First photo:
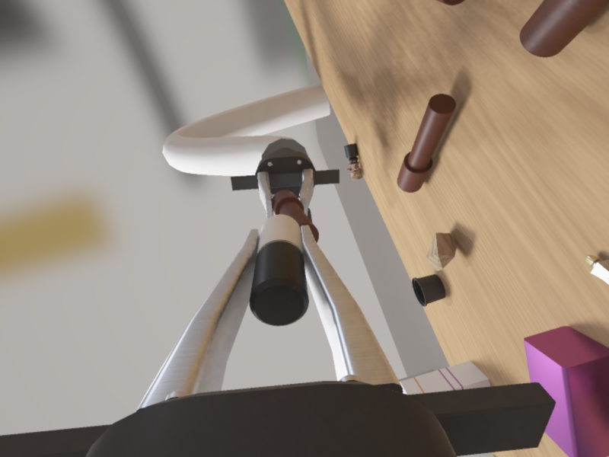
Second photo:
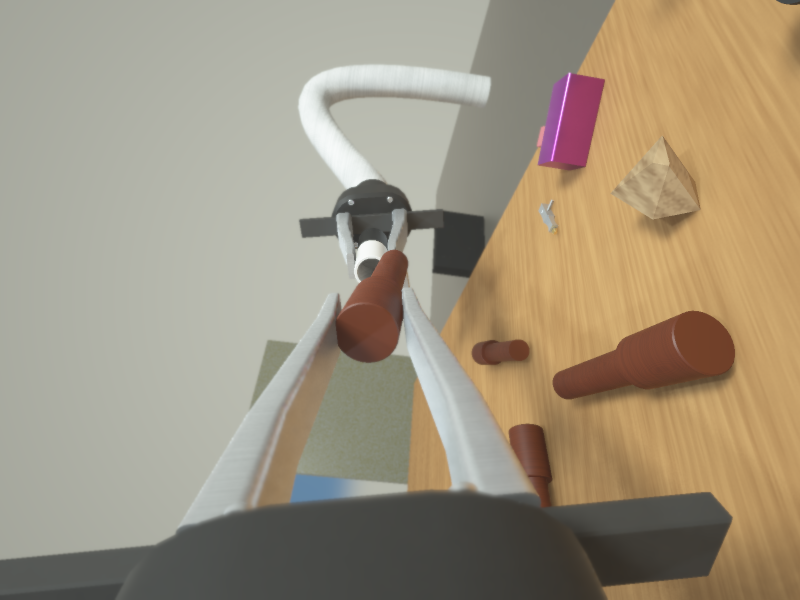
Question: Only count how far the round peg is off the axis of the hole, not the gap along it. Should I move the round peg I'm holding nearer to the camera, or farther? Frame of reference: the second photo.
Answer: I should move it farther.

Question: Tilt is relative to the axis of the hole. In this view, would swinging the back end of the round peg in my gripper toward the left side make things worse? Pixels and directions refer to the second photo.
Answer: Yes

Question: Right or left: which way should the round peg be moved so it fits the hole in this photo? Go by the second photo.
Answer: left

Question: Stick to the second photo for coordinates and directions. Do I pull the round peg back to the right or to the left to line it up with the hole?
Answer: left

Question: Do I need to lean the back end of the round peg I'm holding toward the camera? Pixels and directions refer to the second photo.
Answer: No.

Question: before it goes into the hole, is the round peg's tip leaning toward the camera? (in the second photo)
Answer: no
